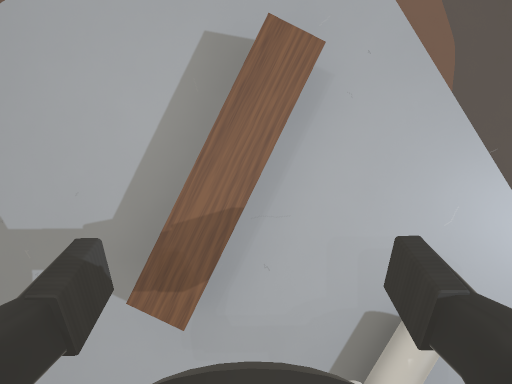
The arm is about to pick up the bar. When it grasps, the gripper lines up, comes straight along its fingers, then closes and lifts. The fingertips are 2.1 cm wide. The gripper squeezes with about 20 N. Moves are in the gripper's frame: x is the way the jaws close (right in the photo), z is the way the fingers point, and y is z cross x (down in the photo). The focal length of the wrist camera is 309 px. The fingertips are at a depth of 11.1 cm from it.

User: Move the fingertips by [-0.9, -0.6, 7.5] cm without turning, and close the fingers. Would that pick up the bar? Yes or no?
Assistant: Yes
